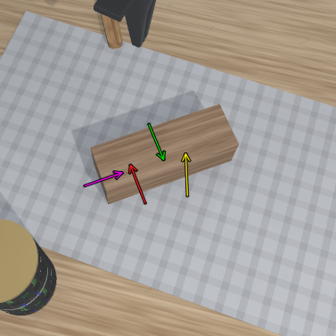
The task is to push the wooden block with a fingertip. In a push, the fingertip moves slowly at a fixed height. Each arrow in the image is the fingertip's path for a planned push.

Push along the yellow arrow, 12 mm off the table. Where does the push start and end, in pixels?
From (187, 195) to (185, 153)

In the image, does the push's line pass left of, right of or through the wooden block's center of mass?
Right of it

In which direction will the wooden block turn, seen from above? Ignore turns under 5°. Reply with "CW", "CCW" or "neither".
CCW
